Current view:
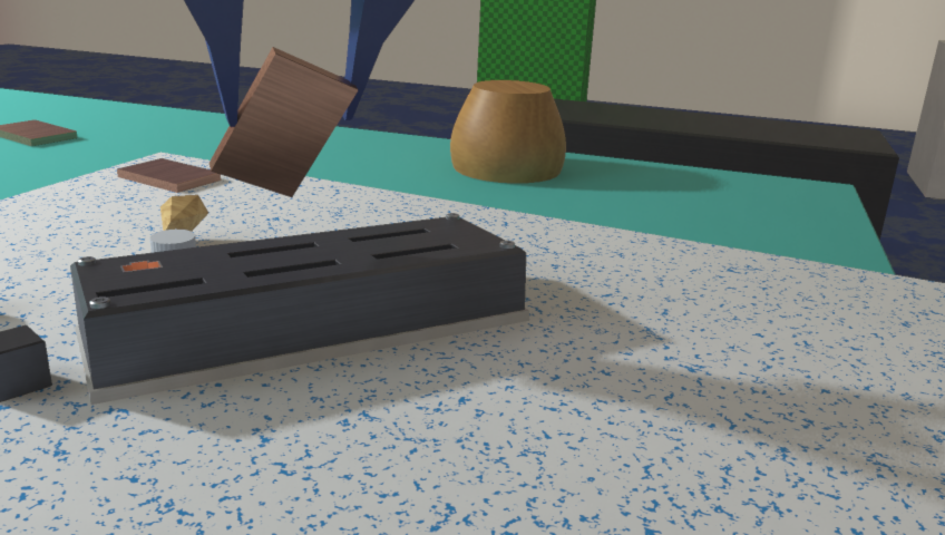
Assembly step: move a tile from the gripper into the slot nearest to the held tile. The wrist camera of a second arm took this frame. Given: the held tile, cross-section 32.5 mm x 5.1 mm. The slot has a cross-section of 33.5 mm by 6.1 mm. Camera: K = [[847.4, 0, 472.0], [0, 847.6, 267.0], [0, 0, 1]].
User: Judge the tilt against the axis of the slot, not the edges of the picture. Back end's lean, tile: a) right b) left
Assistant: a

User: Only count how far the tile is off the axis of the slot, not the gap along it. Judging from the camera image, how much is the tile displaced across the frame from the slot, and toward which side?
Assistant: 6.5 mm toward the left

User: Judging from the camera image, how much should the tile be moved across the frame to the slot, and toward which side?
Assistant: 6.5 mm toward the right

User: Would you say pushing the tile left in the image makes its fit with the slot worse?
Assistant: Yes

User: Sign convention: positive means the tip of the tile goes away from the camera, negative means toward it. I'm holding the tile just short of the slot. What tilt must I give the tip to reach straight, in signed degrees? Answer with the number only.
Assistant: -19

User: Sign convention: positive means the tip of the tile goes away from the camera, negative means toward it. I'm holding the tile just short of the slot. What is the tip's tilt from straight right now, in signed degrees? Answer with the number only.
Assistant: 19
